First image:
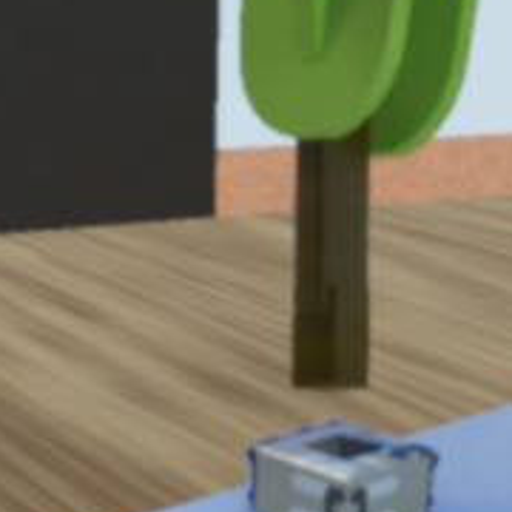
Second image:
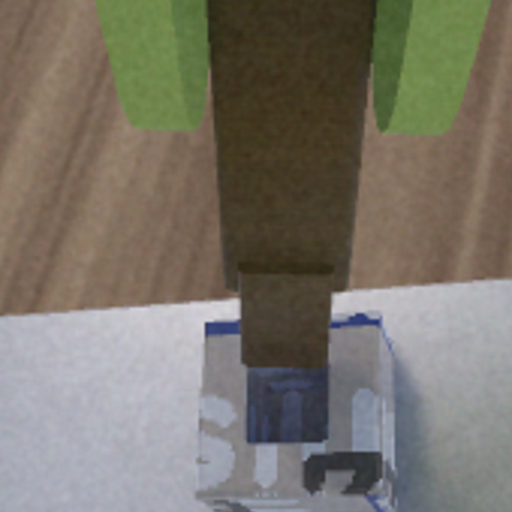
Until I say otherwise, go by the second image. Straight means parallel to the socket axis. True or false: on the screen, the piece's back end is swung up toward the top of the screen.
True
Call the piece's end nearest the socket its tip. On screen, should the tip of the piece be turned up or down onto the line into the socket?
up
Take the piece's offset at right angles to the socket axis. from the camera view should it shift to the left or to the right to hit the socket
to the left
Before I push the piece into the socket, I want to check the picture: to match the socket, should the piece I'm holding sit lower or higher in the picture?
lower
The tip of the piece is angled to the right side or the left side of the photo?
It is angled to the left side.
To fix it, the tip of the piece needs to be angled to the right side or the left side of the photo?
It needs to be angled to the right side.
